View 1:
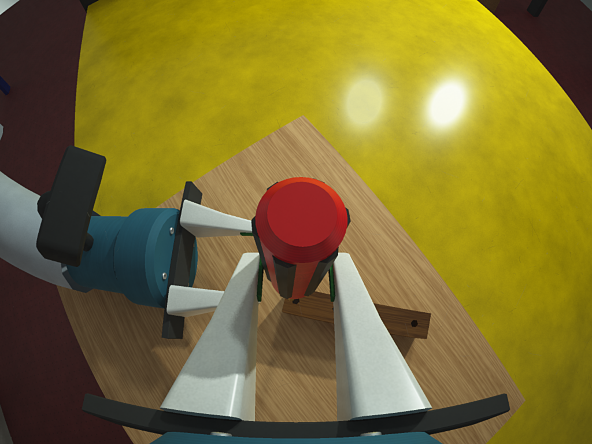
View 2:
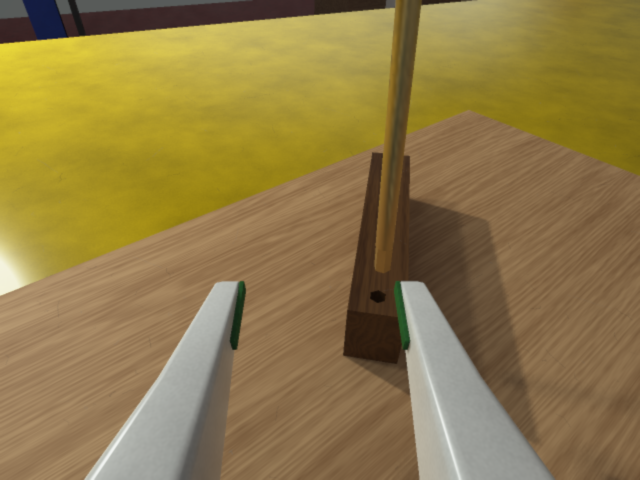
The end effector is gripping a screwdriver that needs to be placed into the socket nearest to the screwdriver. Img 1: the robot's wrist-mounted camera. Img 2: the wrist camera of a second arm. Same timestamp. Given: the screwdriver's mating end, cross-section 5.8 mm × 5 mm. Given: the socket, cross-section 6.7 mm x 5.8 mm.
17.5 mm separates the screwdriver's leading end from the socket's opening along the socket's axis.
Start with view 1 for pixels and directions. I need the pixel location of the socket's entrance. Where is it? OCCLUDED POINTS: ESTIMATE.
[295, 300]
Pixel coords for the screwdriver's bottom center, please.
[291, 297]
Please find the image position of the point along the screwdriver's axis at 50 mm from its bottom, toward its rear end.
[292, 287]
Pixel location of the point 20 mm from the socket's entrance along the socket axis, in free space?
[295, 298]
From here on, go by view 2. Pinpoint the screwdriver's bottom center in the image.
[382, 268]
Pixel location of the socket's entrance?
[378, 296]
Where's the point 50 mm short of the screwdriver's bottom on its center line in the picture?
[395, 129]
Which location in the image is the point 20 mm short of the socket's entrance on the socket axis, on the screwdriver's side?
[384, 257]
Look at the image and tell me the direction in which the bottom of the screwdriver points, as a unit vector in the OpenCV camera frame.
[0.02, 0.79, 0.61]
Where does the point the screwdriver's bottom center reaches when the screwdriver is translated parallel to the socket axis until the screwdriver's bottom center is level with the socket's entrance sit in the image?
[376, 302]
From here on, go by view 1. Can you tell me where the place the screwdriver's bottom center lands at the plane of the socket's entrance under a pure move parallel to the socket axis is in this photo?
[291, 299]
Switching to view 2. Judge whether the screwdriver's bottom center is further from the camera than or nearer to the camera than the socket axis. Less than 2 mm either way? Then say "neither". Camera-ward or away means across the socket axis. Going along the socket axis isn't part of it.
Nearer
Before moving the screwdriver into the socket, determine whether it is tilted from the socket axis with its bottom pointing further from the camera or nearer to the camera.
Nearer
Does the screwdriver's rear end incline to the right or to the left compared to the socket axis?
Left
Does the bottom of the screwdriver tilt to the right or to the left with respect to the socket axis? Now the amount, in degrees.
Right, 2°
